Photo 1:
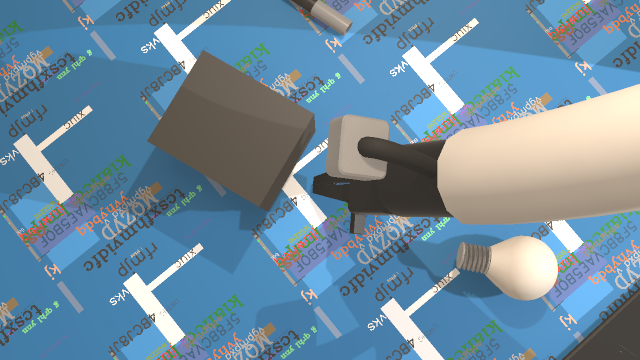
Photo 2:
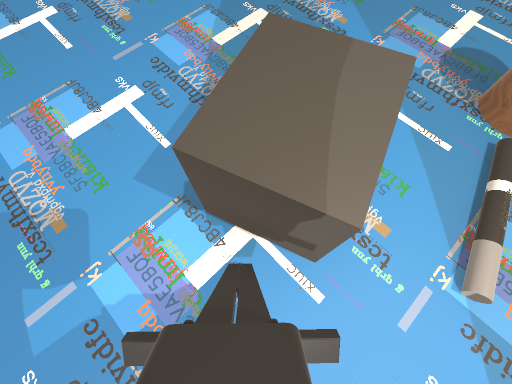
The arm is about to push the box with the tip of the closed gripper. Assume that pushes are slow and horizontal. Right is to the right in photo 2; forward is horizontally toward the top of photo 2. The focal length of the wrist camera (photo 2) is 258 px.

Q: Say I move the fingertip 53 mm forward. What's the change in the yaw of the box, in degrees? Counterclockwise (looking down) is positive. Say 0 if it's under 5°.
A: -12

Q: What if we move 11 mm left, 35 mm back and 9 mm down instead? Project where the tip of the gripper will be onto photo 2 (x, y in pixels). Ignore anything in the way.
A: (223, 323)

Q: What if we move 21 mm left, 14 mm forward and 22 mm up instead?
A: (205, 239)
